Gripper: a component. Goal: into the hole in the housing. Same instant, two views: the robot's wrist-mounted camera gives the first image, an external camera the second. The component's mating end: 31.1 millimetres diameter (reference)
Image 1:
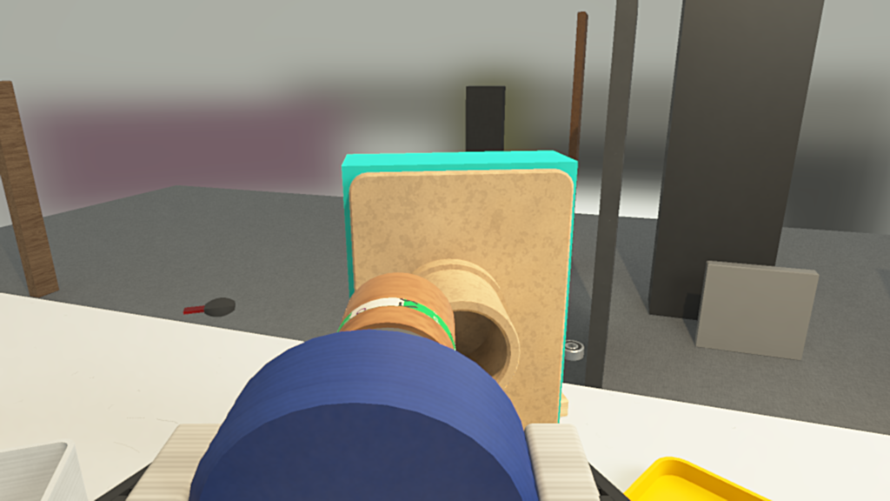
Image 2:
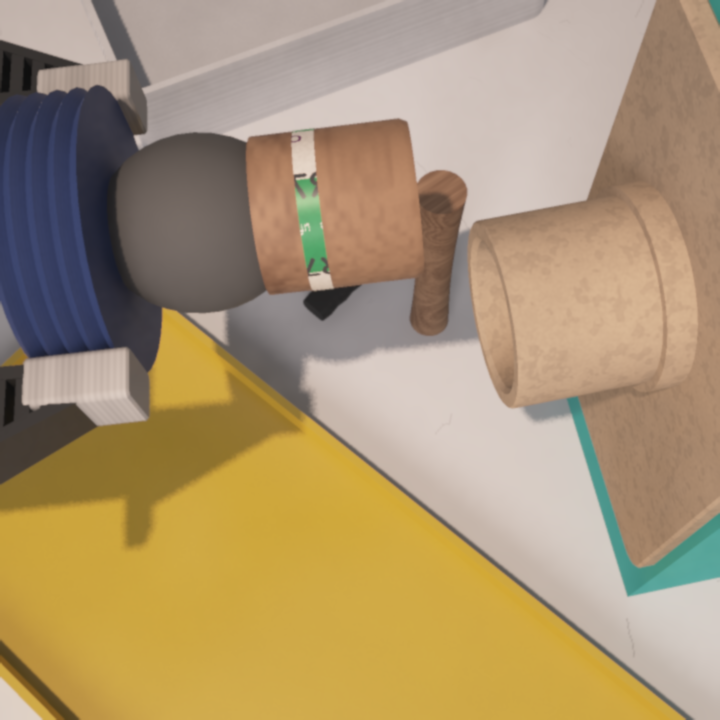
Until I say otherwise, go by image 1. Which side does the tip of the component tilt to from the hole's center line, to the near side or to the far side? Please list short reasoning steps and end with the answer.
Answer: If it were straight, the component would be seen about 25° from end-on
It's seen about 28° from end-on
Its tail end leans 28 - 25 = 3° to the far side, so its tip points to the near side
So: near side
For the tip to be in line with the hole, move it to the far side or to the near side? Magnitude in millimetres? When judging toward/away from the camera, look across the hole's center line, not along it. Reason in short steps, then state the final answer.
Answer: Image 1: tip at (399, 320), hole at (460, 356)
Image 2: tip at (415, 198), hole at (491, 315)
Let g be the gap along the axis, d the offset away from image 1's camera, and s the offset to the right in image 1
s ≈ -15.9 mm
In image 1 it looks -14.3 mm out along the axis: 0.49 g + 0.87 d + 0.08 s = -14.3
In image 2 it looks 10.3 mm out along the axis: 0.98 g + 0.17 d - 0.11 s = 10.3
Solving: g = 12.5 mm, d = -22.0 mm
So: far side, 22.0 mm
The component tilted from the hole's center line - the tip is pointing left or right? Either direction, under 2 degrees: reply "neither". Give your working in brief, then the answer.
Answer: Tip at (399, 320)
50 mm back along its center line: (380, 436)
If it were straight, that would be at (406, 425)
The difference has a component of 27.8 px left
At about 5.02 px/mm, that's 27.8 / 5.02 = 5.5 mm
Its tail end leans asin(5.5 / 50) = 6° that way, so its tip points right
So: right
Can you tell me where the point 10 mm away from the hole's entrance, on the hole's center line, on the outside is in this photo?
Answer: (464, 372)
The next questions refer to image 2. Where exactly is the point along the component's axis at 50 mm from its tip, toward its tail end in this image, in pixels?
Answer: (163, 228)
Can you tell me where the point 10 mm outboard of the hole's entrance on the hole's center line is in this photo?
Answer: (444, 324)
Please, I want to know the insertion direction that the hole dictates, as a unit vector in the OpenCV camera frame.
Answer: [0.98, -0.19, 0.06]
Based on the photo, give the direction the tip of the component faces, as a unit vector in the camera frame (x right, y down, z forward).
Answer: [0.99, -0.11, -0.03]
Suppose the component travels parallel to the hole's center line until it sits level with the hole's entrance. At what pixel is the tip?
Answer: (476, 186)
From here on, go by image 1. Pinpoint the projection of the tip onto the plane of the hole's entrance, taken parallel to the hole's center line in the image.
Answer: (398, 303)
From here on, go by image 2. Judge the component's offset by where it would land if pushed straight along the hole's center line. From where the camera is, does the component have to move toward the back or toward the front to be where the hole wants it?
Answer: back
